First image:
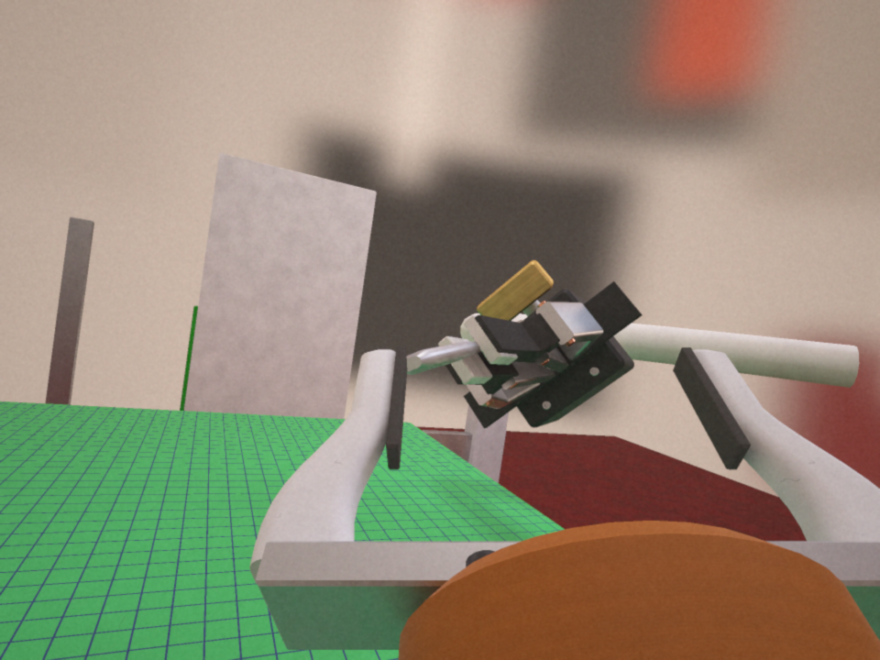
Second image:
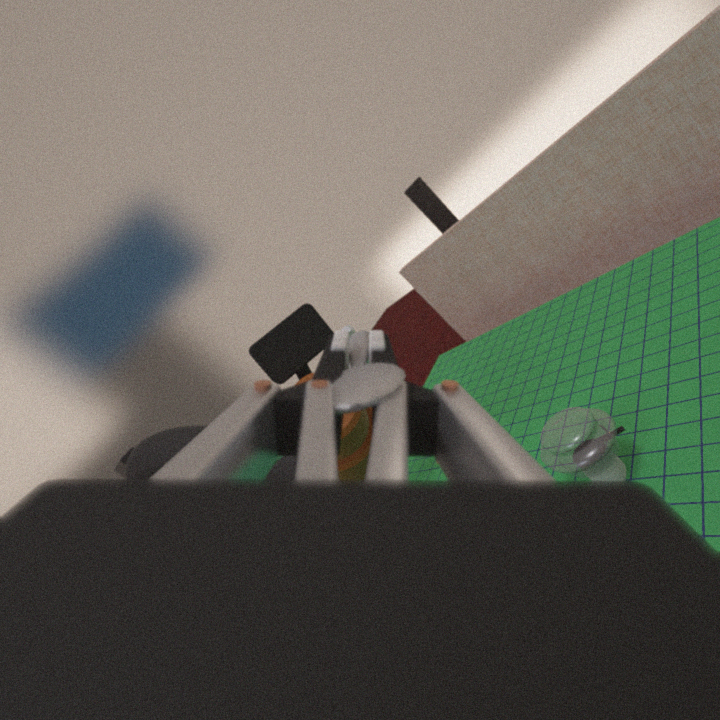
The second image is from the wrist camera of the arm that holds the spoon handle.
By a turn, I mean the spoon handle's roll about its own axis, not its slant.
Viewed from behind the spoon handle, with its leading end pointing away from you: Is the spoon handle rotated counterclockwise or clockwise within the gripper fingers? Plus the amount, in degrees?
16 deg counterclockwise
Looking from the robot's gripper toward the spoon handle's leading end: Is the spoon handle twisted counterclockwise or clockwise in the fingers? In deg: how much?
16 deg counterclockwise
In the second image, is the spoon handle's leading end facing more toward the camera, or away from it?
Away
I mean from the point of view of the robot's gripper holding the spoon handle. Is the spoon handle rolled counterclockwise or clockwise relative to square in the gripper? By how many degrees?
16 deg counterclockwise
